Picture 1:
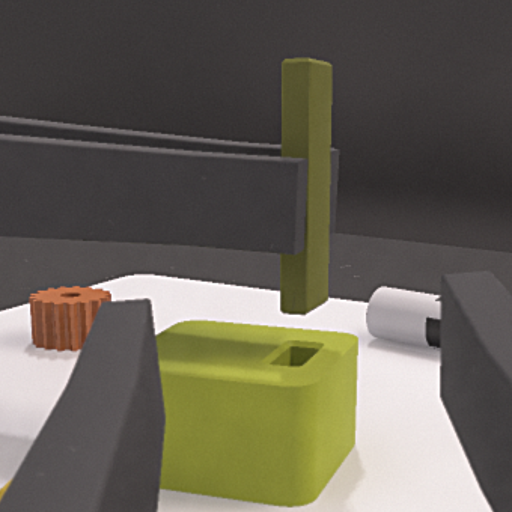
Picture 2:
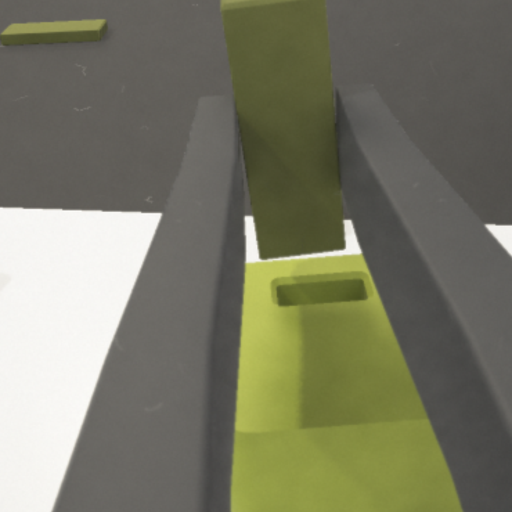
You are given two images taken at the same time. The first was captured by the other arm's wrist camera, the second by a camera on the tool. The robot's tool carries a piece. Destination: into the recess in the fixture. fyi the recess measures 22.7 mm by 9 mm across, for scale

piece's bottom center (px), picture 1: [304, 308]
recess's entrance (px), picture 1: [293, 352]
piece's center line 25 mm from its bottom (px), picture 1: [305, 217]
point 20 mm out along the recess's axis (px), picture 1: [294, 281]
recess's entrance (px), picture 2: [321, 288]
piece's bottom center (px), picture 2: [301, 248]
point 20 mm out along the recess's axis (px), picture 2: [318, 222]
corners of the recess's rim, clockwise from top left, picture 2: [275, 280], [362, 274], [368, 296], [277, 303]
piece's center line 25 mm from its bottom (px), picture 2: [291, 161]
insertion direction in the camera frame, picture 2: [0.07, 0.88, 0.47]
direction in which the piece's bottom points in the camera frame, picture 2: [0.13, 0.87, 0.48]
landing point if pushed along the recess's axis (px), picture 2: [303, 285]
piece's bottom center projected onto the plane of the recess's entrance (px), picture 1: [304, 349]
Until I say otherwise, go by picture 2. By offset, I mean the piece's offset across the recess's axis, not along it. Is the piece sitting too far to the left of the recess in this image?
Yes
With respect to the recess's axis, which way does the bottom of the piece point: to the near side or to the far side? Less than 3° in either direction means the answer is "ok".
ok
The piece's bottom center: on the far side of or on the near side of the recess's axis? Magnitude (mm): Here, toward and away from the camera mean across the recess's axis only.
far side, 1.2 mm
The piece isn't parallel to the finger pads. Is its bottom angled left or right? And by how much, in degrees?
right, 3°
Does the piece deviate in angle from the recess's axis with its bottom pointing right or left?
right
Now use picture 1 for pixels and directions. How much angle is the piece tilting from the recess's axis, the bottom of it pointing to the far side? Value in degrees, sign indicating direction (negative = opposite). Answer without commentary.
-3
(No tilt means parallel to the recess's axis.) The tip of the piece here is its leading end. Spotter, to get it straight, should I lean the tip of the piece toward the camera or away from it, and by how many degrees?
Away from the camera, 3°
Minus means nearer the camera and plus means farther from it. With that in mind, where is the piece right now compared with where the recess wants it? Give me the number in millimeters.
+3.7 mm
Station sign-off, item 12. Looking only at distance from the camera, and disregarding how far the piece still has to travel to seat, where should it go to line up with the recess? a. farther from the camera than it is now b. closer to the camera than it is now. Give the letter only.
b
